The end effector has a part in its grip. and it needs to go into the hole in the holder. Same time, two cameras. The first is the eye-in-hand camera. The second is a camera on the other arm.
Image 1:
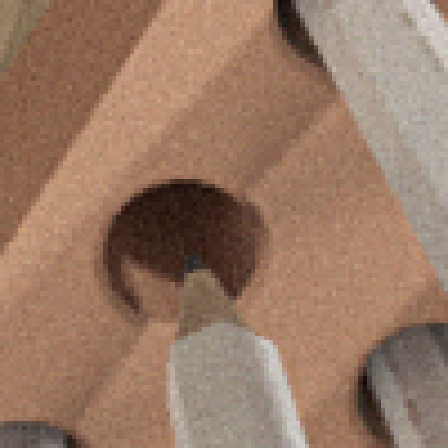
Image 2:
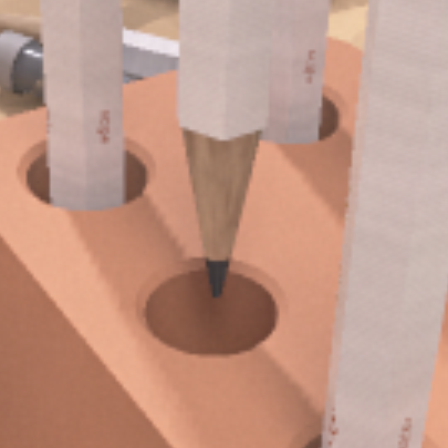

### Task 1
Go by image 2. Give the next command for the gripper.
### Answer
It's lined up and straight, so push it straight in.

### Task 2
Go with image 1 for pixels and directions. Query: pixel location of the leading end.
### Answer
(192, 259)

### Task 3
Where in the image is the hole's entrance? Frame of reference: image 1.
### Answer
(182, 256)

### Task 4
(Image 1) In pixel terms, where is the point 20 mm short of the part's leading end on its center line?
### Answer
(217, 357)

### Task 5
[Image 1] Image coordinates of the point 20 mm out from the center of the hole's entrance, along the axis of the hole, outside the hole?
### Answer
(206, 354)

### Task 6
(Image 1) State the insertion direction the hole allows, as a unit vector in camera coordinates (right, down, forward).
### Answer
[-0.06, -0.39, 0.92]

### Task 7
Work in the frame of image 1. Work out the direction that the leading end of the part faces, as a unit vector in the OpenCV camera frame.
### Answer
[-0.05, -0.38, 0.92]

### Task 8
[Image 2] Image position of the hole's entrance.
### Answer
(212, 304)

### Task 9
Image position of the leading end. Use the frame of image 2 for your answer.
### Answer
(216, 295)

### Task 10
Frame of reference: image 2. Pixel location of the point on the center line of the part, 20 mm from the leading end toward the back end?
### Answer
(221, 136)

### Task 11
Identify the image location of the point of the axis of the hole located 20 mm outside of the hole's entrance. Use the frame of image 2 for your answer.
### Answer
(217, 146)

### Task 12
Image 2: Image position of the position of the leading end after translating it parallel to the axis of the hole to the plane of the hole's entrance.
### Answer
(216, 299)

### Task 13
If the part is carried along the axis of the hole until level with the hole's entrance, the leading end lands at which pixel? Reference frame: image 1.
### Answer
(192, 256)
